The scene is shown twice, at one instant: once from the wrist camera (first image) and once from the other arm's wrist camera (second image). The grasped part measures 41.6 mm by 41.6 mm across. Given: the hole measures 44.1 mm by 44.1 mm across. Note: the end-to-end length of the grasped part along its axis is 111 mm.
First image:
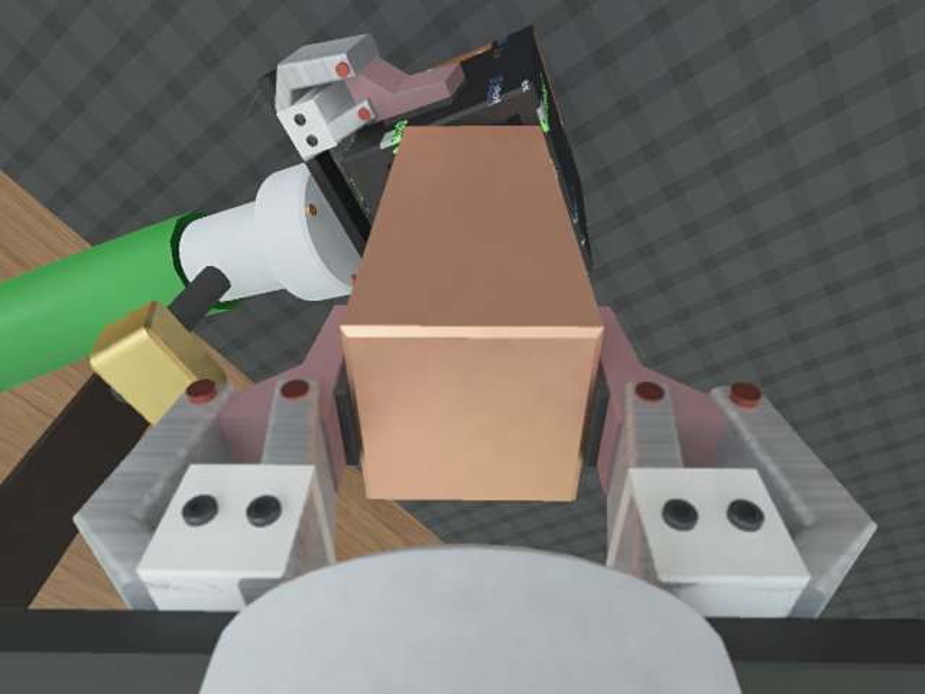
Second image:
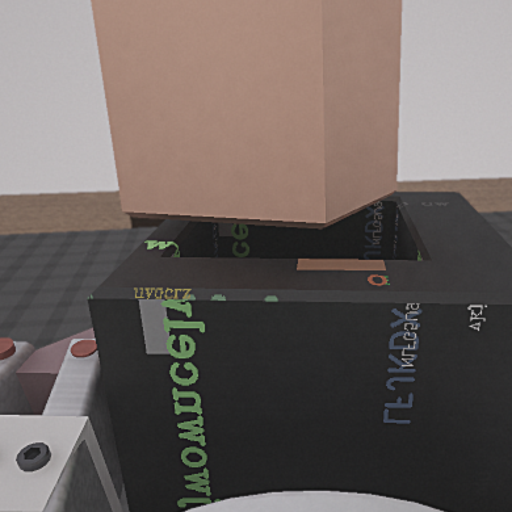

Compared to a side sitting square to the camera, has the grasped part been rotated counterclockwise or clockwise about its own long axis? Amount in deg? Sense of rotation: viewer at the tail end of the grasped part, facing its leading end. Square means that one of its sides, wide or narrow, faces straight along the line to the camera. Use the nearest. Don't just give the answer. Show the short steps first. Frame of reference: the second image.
Across its leading end, its midline runs from (193, 202) to (361, 209)
Square to the camera, that would run from (176, 209) to (365, 202)
So it's rolled about 29° clockwise
Answer: clockwise, 29°

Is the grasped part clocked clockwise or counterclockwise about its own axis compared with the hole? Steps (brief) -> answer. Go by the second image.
Across its leading end, its midline runs from (193, 202) to (361, 209)
Matched to the hole, that would run from (178, 207) to (366, 203)
So it's rolled about 22° clockwise
Answer: clockwise

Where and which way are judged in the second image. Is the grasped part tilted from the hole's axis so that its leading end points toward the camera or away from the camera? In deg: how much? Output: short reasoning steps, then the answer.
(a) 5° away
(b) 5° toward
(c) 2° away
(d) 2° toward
If it were straight, the grasped part would be seen about 76° from end-on
It's seen about 81° from end-on
Its tail end leans 81 - 76 = 5° away from the camera, so its leading end points toward the camera
Answer: b

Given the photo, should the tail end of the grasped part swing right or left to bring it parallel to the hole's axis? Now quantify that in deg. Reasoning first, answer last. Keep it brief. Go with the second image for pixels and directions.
Leading end at (272, 205)
30 mm back along its center line: (263, 44)
If it were straight, that would be at (267, 43)
The difference has a component of 4.1 px left
At about 5.41 px/mm, that's 4.1 / 5.41 = 0.8 mm
Its tail end leans asin(0.8 / 30) = 2° that way, so its leading end points right
Answer: right, 2°
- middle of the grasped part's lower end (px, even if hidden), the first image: (472, 189)
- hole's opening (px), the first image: (477, 203)
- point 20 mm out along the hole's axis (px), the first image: (472, 232)
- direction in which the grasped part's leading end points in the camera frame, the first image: [0.02, -0.59, 0.81]
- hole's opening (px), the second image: (301, 221)
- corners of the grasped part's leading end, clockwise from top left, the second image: (132, 217), (240, 190), (390, 195), (321, 228)
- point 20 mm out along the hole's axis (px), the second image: (301, 119)
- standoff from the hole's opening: 2.9 mm
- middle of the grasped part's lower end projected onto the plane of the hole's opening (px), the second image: (272, 219)
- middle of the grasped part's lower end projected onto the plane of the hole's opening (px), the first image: (473, 186)
